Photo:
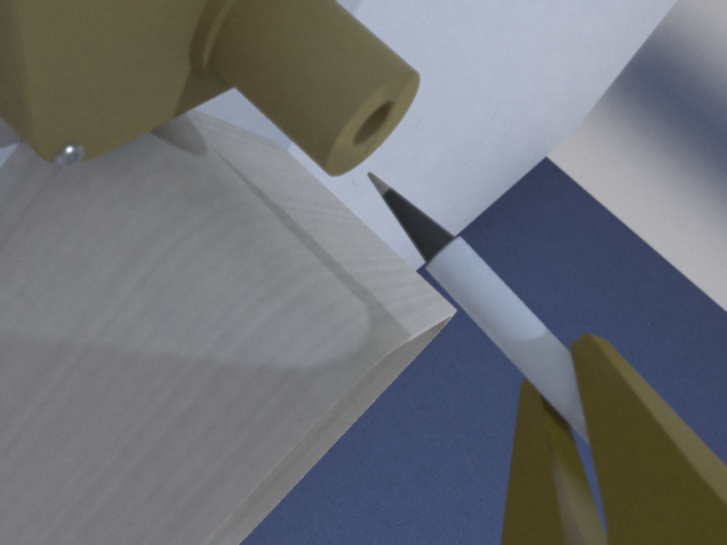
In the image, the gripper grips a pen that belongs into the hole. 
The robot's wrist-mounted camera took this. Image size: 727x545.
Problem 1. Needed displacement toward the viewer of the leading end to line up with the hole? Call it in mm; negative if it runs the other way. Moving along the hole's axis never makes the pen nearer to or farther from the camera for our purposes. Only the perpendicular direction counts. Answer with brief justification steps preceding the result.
Leading end at [368, 173], hole at [373, 125]
Gap along the axis ≈ 2.1 mm
Pushed straight in, it lands at [360, 165]
Its miss has a component of 16.1 px away from the viewer
Scale that way ≈ 1.69 px/mm
Offset = 16.1 / 1.69 = 9.5 mm
Final answer: 9.5
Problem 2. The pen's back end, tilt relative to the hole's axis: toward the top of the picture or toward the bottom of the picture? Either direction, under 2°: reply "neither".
Down
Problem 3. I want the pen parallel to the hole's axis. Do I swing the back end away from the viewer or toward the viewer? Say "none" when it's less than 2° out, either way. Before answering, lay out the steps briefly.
If it were straight, the pen would be seen about 75° from end-on
It's seen about 76° from end-on
Its back end leans 76 - 75 = 1° away from the viewer, so its leading end points toward the viewer
Final answer: none
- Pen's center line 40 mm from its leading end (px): [526, 342]
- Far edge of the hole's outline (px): [379, 131]
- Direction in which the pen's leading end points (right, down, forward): [-0.66, -0.73, 0.15]
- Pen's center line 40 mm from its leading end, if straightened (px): [539, 330]
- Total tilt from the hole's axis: 4°
